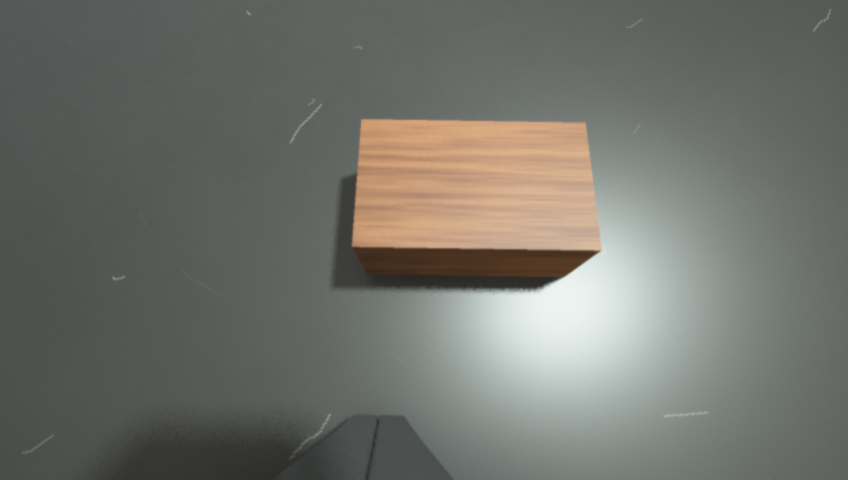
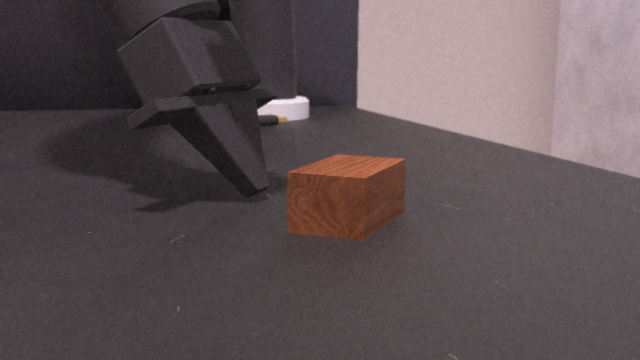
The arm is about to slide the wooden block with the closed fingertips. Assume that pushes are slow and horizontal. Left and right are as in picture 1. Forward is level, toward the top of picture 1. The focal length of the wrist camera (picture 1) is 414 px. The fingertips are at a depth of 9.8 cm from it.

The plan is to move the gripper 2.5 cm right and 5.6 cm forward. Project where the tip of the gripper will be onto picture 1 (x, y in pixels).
(475, 210)

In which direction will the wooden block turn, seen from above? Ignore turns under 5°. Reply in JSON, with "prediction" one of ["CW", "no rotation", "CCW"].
{"prediction": "no rotation"}

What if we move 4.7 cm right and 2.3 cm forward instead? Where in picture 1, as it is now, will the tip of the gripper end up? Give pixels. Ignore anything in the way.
(565, 331)

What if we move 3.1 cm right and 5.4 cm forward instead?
(498, 219)
